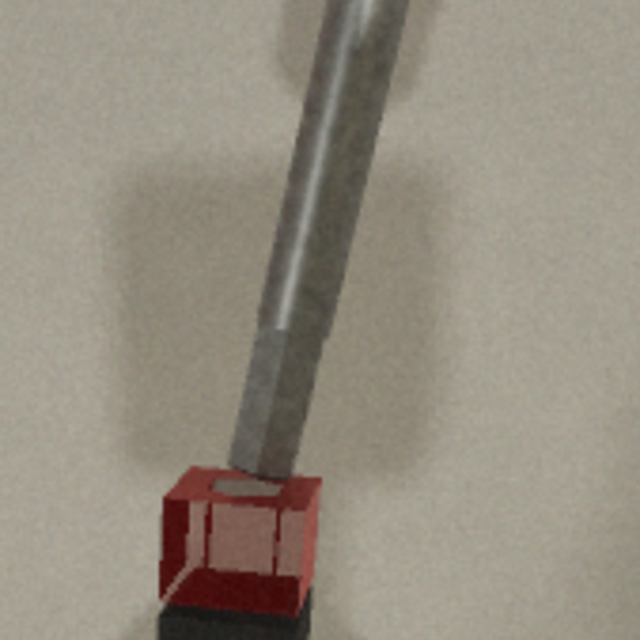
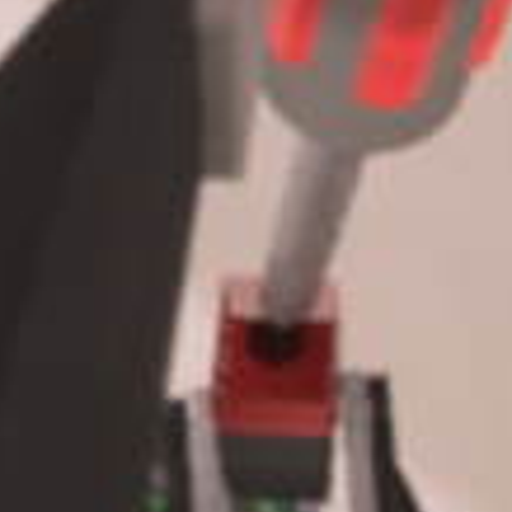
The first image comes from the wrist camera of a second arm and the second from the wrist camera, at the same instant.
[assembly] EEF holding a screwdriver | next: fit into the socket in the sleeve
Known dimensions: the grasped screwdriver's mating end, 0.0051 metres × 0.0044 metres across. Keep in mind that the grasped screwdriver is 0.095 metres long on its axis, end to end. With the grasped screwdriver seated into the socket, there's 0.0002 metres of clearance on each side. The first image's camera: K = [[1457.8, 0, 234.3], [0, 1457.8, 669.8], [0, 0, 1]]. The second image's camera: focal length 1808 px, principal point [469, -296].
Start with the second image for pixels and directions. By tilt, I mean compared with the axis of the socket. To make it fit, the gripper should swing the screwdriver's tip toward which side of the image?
Right
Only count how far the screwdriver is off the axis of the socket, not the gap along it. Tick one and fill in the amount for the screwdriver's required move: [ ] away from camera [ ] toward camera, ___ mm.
Toward camera, 2.9 mm
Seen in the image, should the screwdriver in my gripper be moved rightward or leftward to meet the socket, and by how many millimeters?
Leftward, 1.0 mm
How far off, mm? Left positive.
-1.0 mm
